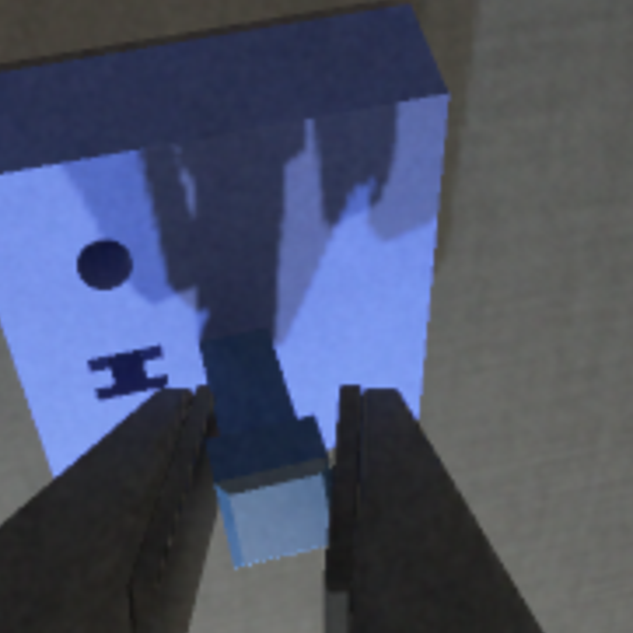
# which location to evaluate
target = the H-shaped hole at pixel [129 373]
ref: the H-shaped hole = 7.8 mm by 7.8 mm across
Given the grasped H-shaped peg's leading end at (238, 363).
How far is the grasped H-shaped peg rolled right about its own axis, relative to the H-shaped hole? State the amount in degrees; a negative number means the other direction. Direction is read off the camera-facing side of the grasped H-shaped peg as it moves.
-2
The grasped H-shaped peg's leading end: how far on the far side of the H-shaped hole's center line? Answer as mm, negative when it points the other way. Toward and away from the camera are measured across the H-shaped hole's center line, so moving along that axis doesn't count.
0.7
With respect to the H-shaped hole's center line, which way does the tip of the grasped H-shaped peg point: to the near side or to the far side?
far side
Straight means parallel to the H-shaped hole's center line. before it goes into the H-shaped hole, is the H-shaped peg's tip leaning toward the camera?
no
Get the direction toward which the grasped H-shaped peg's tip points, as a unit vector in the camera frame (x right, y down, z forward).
[-0.24, -0.56, 0.80]
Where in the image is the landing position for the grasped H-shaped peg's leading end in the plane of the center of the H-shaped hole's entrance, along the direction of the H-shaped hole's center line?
(235, 352)
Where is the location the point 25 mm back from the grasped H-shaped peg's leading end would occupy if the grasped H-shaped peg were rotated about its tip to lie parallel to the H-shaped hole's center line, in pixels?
(294, 567)
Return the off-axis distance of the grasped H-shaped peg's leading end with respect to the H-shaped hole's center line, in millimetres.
11.5 mm
